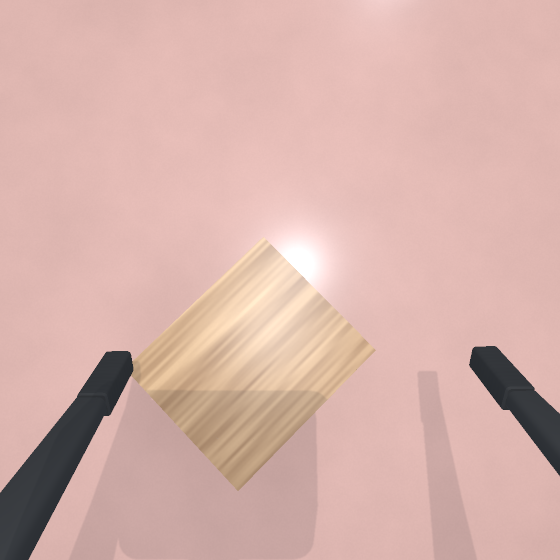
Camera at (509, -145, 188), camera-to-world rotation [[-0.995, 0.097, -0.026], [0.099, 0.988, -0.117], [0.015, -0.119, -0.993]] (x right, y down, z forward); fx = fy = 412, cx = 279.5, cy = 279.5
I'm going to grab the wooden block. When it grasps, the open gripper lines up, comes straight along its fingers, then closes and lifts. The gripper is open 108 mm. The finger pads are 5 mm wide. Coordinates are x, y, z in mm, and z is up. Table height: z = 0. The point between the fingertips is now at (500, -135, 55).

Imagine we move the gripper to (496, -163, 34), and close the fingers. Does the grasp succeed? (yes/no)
no

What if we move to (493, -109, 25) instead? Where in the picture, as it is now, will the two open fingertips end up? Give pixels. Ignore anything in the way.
(183, 423) and (464, 419)
